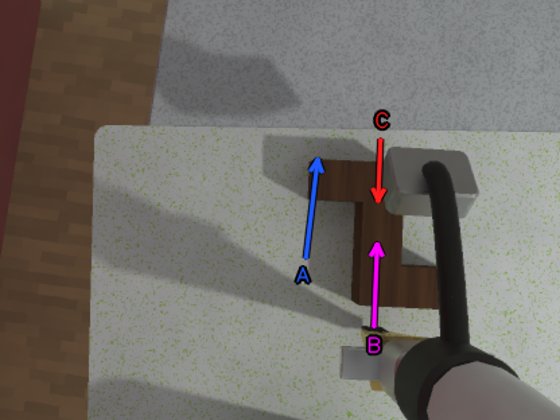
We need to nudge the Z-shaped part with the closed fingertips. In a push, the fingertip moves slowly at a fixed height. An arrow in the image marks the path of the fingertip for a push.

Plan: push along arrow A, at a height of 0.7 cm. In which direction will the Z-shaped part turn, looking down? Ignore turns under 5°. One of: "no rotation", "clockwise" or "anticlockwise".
clockwise

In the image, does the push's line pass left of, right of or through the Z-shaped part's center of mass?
Left of it

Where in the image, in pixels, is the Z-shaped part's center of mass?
[377, 233]

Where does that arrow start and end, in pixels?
From [305, 257] to [317, 160]
